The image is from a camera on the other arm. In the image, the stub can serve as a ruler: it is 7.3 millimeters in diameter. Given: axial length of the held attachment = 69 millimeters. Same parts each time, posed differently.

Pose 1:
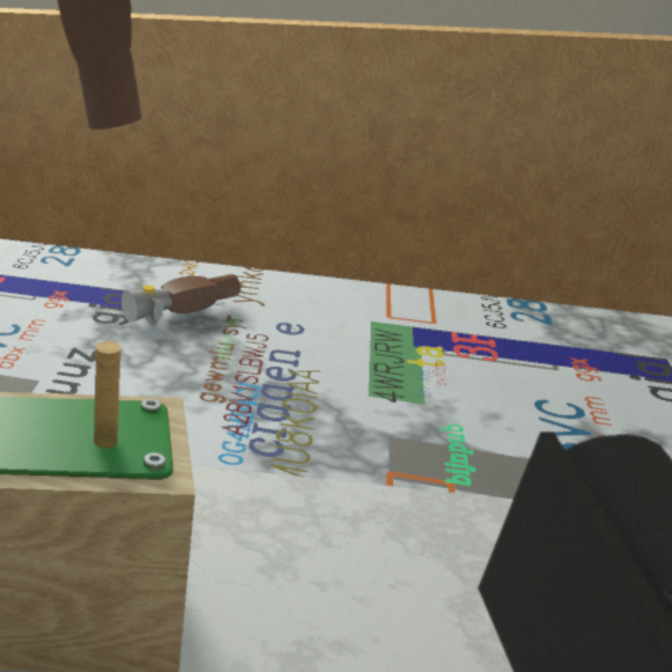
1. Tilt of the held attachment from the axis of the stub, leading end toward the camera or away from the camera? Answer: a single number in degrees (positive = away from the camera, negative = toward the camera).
-6

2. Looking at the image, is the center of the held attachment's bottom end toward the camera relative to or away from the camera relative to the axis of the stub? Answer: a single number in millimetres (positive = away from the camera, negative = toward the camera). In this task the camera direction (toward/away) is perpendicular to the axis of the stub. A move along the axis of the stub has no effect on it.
0.2

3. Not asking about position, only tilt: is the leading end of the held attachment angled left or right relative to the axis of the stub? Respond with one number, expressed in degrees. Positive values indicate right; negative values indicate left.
12

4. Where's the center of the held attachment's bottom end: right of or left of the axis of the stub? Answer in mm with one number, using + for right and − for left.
0.1

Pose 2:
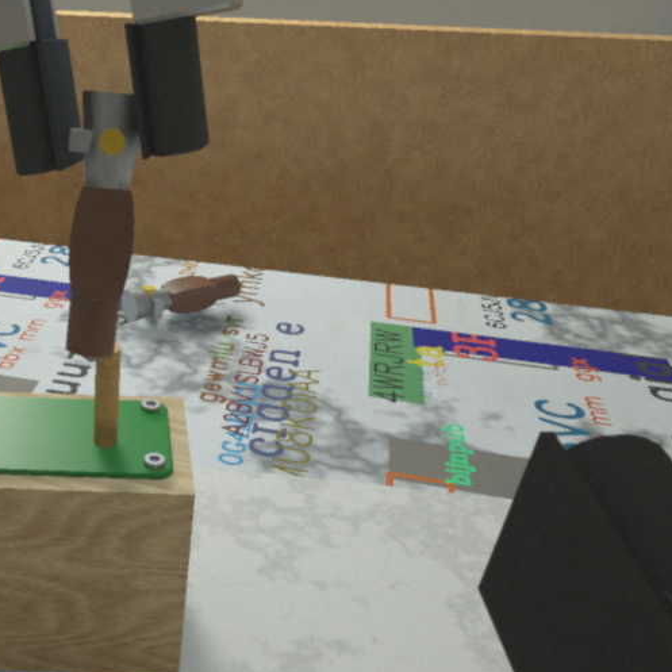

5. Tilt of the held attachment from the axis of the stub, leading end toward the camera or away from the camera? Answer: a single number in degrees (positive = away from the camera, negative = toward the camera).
-14

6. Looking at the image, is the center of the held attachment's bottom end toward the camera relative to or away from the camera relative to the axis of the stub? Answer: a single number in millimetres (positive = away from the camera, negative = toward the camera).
-6.0

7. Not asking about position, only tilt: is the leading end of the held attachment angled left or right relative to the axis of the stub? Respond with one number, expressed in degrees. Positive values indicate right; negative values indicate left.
-5

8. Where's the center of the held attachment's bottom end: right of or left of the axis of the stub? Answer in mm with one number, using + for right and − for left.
-5.3

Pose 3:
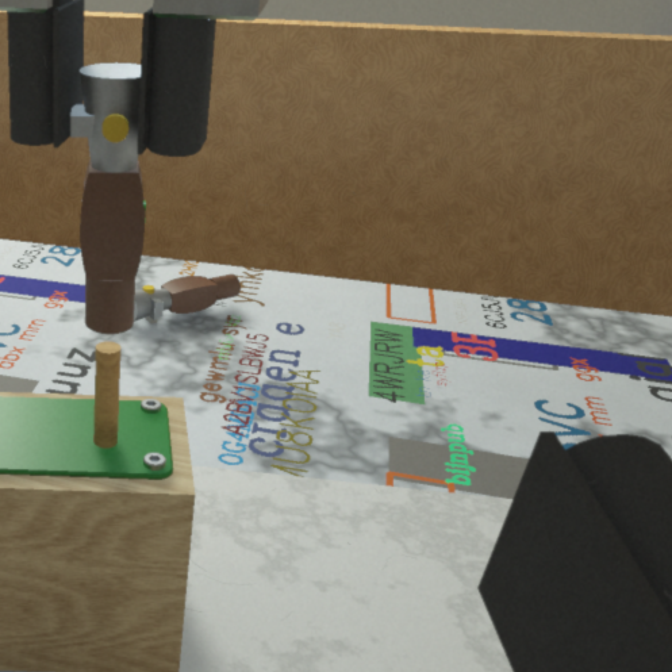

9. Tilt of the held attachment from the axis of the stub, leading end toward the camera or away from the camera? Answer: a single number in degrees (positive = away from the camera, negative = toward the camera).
0

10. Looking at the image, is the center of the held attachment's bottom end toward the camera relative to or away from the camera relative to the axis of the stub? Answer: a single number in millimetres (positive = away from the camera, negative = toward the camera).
0.0

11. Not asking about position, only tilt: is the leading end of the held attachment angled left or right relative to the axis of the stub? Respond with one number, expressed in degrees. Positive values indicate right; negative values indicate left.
0

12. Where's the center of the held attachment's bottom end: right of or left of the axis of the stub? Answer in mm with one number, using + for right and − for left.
0.0

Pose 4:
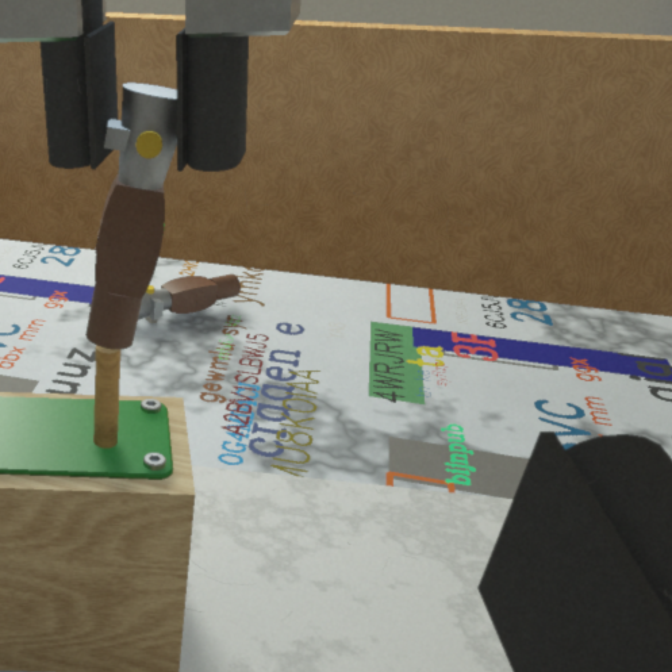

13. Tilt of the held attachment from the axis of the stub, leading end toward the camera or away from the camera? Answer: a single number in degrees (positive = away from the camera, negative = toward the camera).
-4

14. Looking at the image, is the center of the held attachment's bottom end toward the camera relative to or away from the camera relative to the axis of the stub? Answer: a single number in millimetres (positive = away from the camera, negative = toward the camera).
-0.2

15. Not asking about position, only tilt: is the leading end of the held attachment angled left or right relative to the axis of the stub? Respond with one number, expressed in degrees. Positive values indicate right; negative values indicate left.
-9

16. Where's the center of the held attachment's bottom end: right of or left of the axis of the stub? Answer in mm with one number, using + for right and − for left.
0.1

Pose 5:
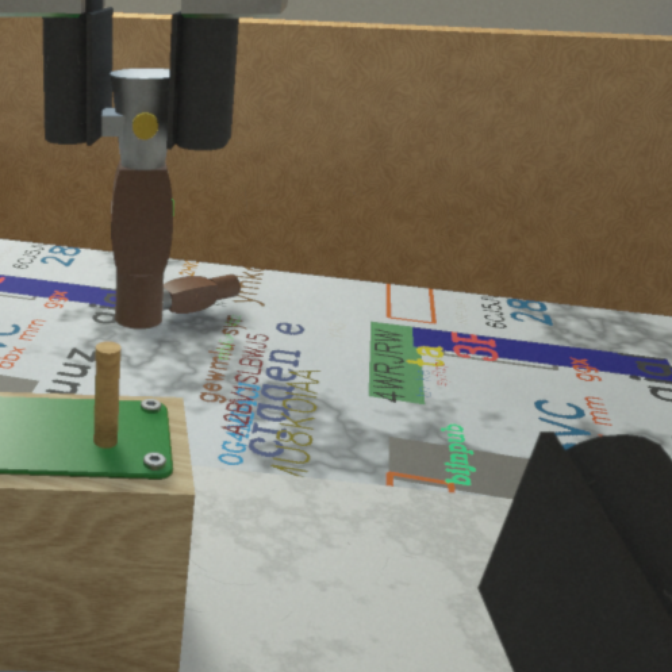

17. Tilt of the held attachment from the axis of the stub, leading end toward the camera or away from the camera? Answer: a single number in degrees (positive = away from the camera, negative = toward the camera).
-4

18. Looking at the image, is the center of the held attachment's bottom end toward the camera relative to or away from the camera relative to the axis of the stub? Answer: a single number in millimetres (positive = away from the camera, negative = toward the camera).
9.2

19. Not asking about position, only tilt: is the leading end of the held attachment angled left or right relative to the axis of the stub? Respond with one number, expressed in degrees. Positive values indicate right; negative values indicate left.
1

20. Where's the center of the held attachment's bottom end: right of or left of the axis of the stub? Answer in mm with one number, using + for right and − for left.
8.4

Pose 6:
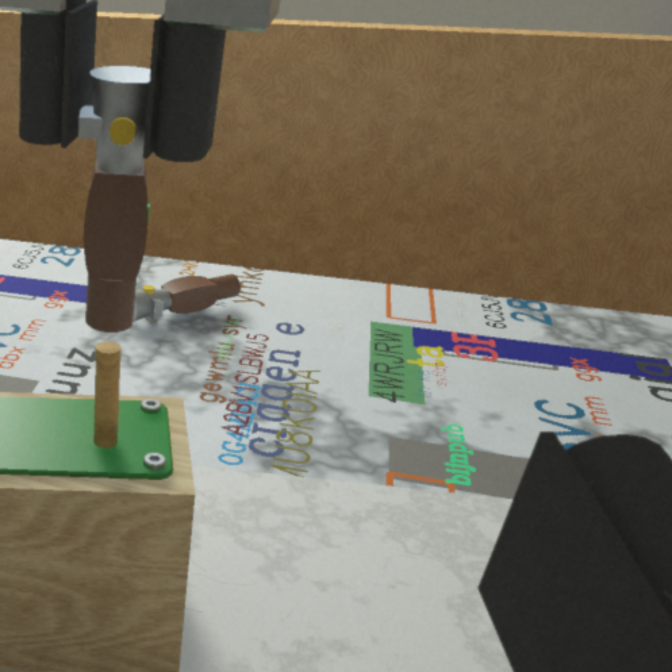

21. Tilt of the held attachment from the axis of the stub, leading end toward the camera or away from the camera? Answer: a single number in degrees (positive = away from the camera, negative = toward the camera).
1

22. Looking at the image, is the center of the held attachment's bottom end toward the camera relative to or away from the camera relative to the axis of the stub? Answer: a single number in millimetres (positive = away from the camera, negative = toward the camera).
4.0

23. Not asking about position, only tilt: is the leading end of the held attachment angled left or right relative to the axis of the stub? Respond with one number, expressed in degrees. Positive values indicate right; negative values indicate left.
-2

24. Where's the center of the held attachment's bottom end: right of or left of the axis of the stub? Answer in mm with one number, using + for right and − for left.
-0.1

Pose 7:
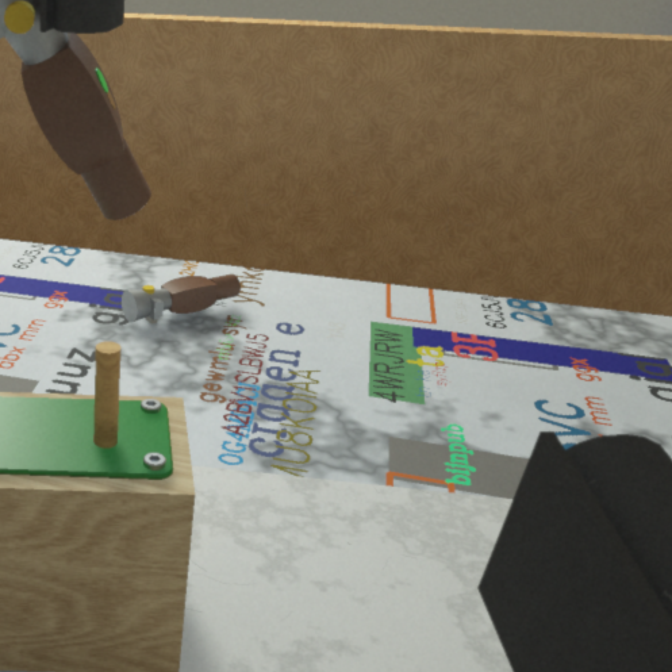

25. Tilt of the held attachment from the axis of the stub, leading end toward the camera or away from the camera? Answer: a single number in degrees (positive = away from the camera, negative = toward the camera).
13

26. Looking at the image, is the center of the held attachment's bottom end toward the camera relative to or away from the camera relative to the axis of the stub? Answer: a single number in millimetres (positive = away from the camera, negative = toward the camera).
-2.6

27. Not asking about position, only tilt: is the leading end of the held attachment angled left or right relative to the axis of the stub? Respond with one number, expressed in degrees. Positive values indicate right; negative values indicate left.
26

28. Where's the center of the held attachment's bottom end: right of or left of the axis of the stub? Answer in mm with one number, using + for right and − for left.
3.8

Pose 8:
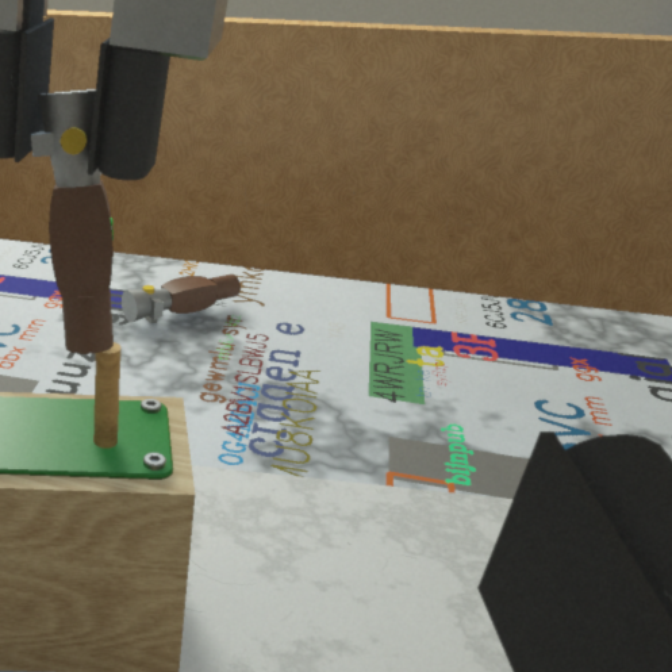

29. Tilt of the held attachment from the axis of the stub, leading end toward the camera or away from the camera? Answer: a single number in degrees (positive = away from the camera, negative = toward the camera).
-12

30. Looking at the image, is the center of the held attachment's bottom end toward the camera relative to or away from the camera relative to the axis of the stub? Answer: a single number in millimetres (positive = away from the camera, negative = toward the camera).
-3.2

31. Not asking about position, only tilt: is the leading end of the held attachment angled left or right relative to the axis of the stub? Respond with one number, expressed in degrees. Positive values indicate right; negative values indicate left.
5

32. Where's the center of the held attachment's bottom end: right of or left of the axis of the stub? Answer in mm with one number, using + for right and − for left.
-5.3
